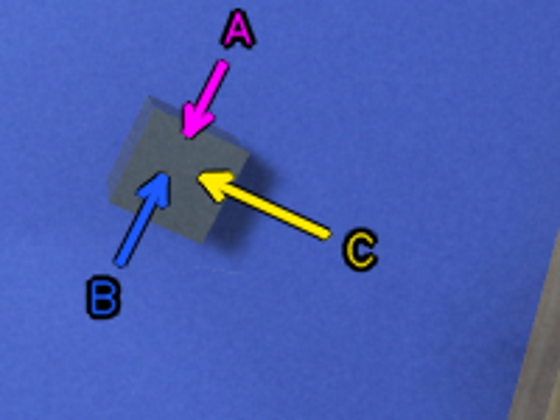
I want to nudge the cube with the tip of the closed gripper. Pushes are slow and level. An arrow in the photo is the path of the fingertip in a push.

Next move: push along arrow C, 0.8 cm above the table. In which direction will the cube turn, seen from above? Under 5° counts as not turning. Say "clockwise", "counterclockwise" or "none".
none
